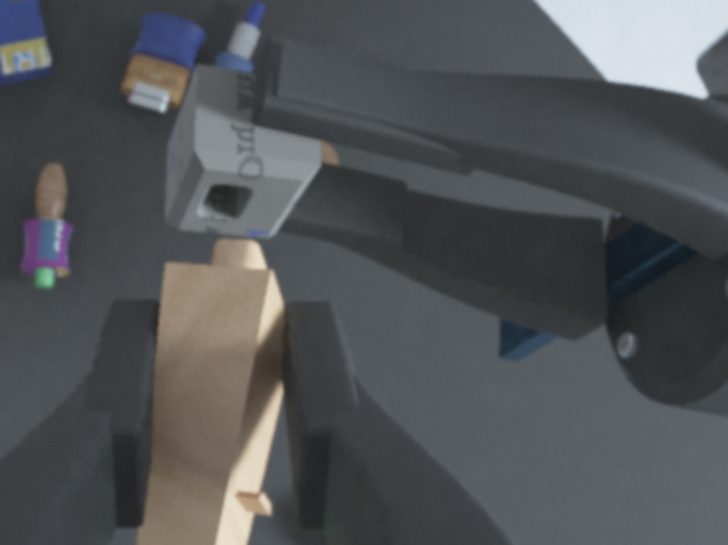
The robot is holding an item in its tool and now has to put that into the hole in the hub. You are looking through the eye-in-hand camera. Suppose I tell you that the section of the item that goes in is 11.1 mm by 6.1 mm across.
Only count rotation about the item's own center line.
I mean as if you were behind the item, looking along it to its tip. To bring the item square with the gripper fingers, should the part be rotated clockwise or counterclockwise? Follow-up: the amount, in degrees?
11 degrees clockwise

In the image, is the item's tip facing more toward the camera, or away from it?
Away

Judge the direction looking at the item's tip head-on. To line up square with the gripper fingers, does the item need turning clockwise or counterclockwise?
Counterclockwise
